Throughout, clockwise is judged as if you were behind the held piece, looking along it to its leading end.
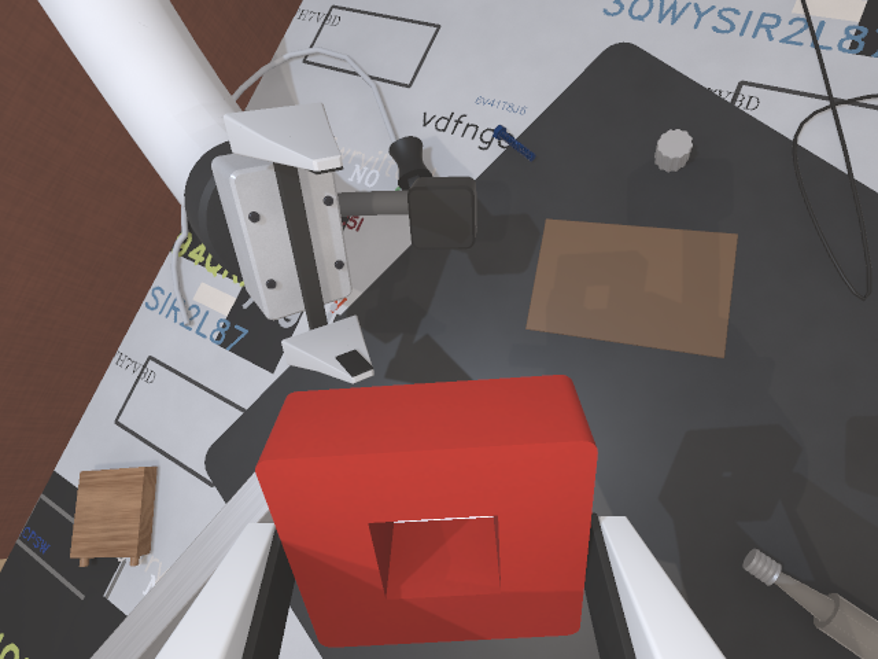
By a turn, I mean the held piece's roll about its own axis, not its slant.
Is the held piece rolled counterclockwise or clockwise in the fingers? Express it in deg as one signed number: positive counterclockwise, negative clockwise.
5
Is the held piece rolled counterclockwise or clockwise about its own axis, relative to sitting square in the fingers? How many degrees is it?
Counterclockwise, 5 degrees
